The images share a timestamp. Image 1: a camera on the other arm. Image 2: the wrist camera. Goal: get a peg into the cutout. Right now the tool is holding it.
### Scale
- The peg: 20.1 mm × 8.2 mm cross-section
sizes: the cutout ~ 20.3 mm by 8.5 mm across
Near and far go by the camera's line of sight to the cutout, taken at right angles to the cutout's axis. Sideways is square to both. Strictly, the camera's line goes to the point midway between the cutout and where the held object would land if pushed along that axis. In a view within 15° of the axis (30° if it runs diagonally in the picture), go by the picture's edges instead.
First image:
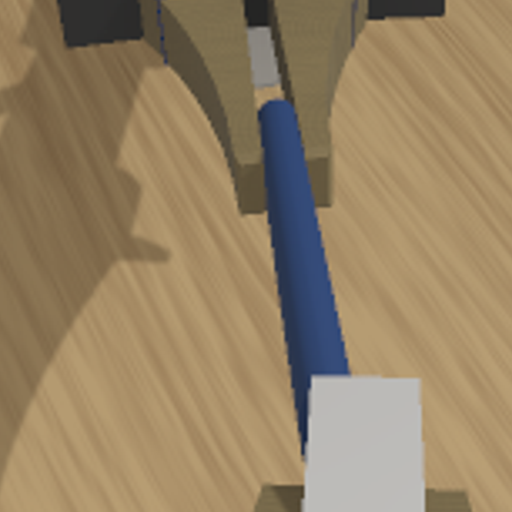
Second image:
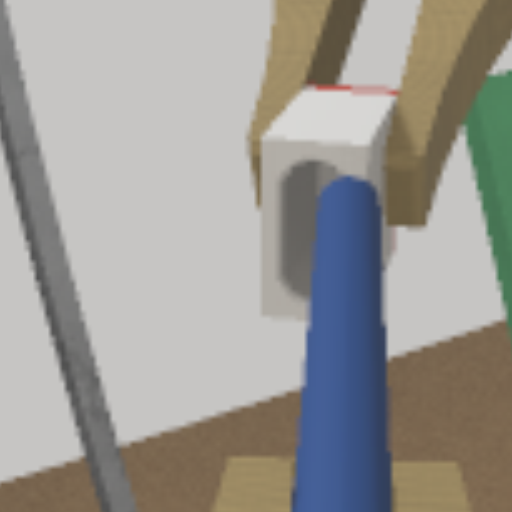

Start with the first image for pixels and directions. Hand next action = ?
Tilt the peg's tail end 10.2 degrees to the right, pivoting on its tip. Move the peg 5 mm to the right and 1 mm toward the viewer. Then guide it straight in.
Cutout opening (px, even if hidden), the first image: [363, 434]
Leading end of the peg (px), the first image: [328, 431]
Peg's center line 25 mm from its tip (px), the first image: [307, 312]
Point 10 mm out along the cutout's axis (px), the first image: [363, 380]
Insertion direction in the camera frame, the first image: [-0.02, 0.72, -0.69]
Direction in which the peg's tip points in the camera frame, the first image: [0.16, 0.70, -0.69]
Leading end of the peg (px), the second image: [348, 246]
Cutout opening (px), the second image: [312, 234]
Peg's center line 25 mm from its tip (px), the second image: [346, 333]
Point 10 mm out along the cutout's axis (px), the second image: [296, 262]
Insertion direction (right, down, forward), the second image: [0.21, -0.35, 0.91]
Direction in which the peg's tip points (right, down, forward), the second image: [0.03, -0.38, 0.93]
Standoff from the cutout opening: 1 mm
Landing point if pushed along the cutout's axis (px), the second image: [349, 244]
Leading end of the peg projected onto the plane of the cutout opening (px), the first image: [328, 437]

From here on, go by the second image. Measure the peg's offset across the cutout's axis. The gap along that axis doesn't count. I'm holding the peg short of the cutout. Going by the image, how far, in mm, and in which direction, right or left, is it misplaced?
5 mm, right

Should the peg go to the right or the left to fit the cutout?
It should go to the left.
